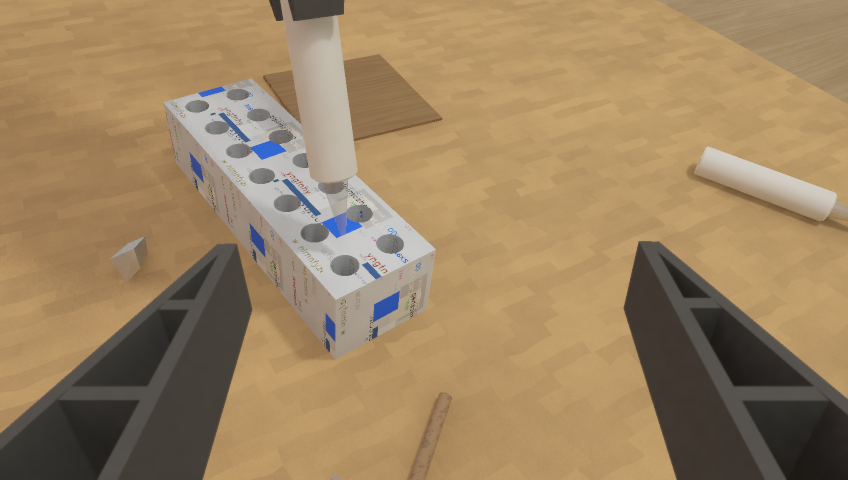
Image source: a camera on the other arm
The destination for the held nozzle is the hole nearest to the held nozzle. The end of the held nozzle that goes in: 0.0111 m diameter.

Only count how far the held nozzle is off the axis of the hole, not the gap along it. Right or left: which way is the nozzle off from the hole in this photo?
It's off to the left.
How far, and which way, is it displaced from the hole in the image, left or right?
0.9 mm left
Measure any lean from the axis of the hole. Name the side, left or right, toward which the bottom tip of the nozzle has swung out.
right
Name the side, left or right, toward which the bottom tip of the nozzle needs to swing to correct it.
left
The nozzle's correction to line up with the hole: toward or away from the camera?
Toward
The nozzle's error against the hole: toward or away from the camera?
Away
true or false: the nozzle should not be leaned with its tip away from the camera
false
